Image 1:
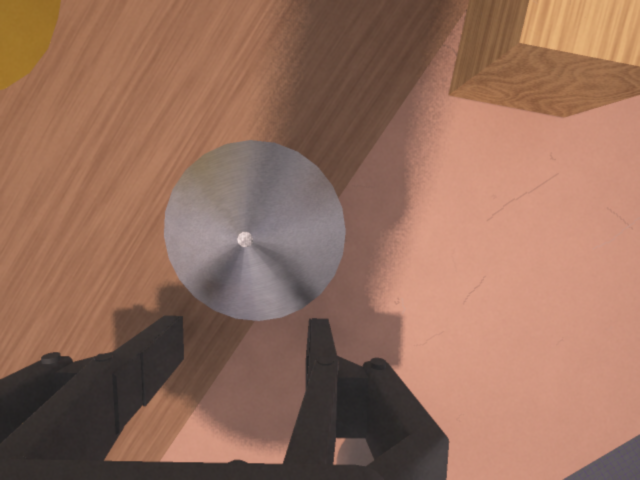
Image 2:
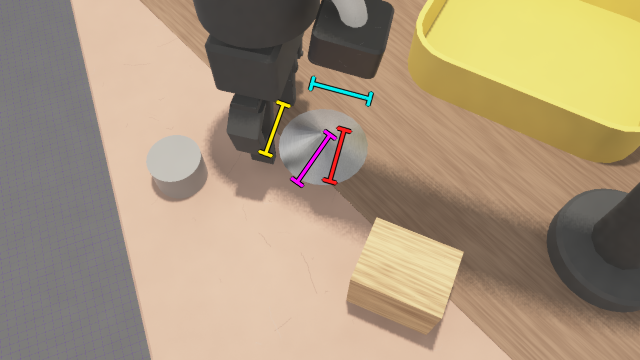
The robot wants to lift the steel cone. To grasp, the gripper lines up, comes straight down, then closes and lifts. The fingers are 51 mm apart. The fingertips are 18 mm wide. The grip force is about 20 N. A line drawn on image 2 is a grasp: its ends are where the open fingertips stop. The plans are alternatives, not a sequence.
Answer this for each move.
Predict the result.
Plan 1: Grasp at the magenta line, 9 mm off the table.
A finger hits the steel cone on the way in.
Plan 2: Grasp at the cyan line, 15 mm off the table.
The fingers miss it, and close on air.
